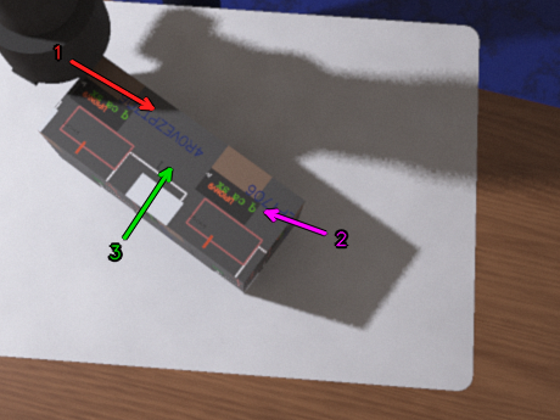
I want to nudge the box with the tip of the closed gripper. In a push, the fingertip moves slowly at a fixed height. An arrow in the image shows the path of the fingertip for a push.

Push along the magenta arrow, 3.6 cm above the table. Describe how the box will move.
It slides along with almost no turn.
